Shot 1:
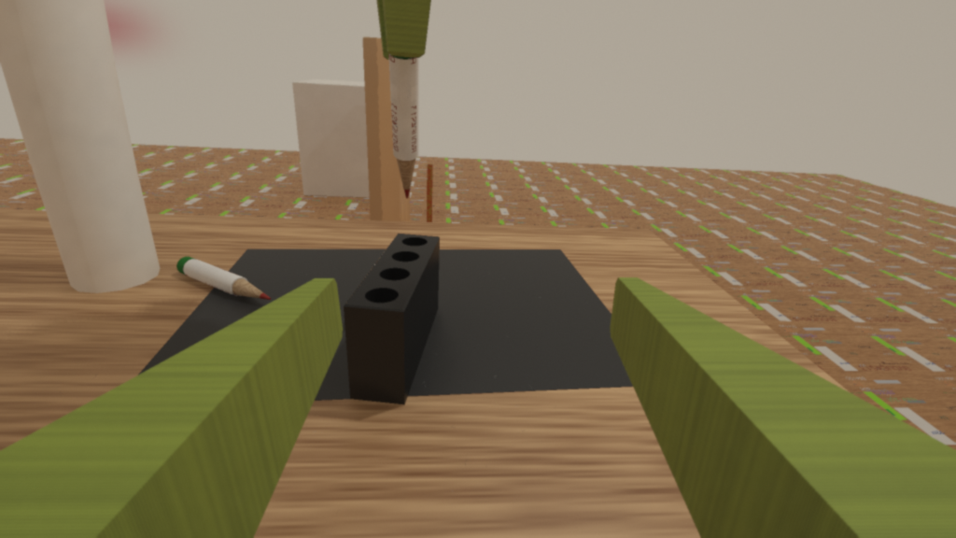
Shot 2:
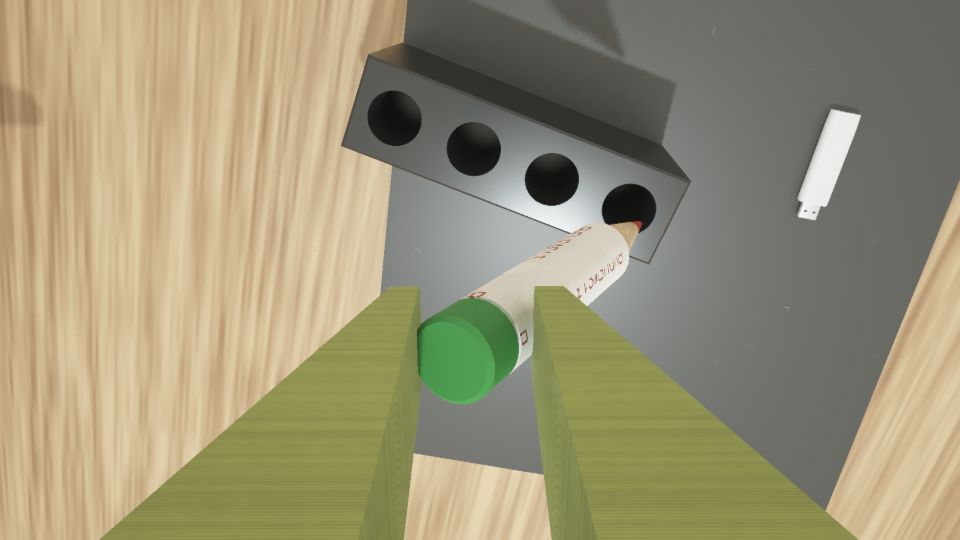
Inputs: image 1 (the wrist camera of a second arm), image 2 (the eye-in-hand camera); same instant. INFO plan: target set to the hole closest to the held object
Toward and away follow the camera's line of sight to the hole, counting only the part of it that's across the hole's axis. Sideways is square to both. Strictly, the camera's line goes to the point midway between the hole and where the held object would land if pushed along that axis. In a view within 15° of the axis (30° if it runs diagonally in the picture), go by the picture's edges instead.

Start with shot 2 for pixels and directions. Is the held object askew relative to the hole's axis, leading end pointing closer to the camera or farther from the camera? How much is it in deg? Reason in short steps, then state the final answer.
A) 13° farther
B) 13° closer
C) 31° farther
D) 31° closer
Leading end at (639, 223)
50 mm back along its center line: (580, 266)
If it were straight, that would be at (666, 287)
The difference has a component of 44.7 px closer to the camera
At about 3.87 px/mm, that's 44.7 / 3.87 = 11.6 mm
Its rear end leans asin(11.6 / 50) = 13° that way, so its leading end points farther from the camera
=> A
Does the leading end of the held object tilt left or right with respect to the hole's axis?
Right
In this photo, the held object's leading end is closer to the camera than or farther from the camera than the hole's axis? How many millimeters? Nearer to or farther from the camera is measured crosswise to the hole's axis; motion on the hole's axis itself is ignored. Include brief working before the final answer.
Shot 2: leading end at (639, 223), hole at (628, 209)
Shot 1: leading end at (407, 197), hole at (414, 241)
Let g be the gap along the axis, d the offset away from shot 2's camera, and s the offset to the right in shot 2
s ≈ 1.3 mm
In shot 2 it looks 5.1 mm out along the axis: 0.31 g + 0.95 d - 0.01 s = 5.1
In shot 1 it looks 30.8 mm out along the axis: 0.93 g + 0.2 d + 0.3 s = 30.8
Solving: g = 33.9 mm, d = -5.7 mm
=> Closer, 5.7 mm
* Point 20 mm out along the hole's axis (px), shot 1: (414, 215)
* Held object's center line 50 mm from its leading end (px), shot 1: (405, 135)
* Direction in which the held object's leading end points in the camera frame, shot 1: [-0.10, 0.67, 0.74]
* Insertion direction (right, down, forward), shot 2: [0.08, -0.36, 0.93]
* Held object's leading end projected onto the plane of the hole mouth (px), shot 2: (626, 194)
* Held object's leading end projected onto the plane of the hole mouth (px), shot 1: (407, 242)
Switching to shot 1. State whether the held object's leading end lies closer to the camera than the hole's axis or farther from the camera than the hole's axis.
Closer
